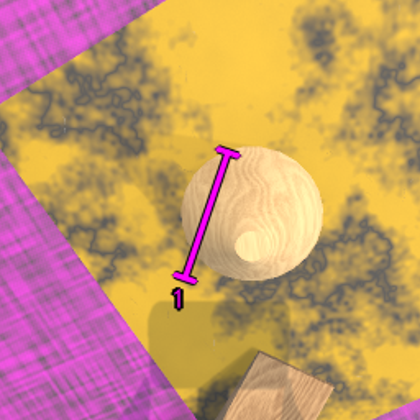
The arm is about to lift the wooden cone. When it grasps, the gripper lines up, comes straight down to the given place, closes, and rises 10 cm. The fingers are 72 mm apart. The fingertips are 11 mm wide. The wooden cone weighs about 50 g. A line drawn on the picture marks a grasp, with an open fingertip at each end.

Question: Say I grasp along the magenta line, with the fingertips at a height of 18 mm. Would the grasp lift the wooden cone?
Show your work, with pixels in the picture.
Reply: Open fingertips: [184, 278] and [228, 152]
Way in: clear.
The fingers overlap it by 10 mm from their tips.
They meet a corner or a slope.
That's too steep for friction to hold.
Answer: No
